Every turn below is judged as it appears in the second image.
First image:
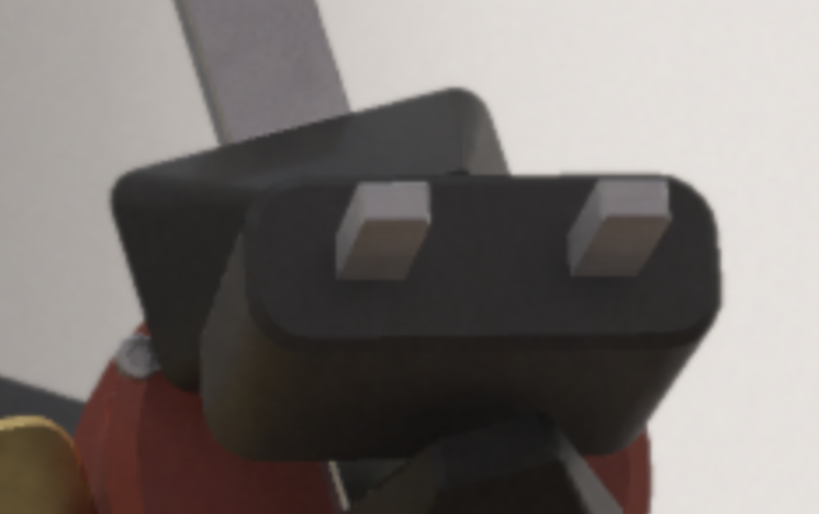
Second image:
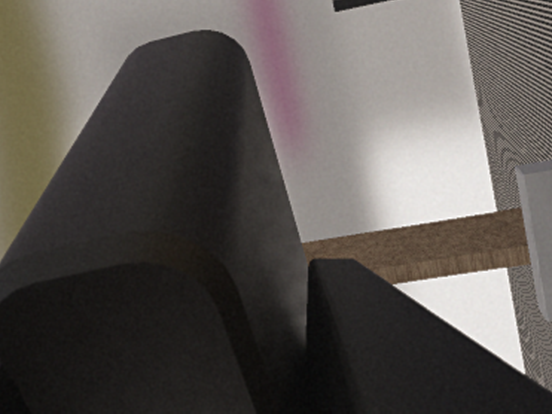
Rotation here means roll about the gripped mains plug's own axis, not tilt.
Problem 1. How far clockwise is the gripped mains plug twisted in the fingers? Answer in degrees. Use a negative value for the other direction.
-14.5
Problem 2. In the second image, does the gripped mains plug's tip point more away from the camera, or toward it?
away
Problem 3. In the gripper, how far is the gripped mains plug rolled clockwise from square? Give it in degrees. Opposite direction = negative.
-14.5
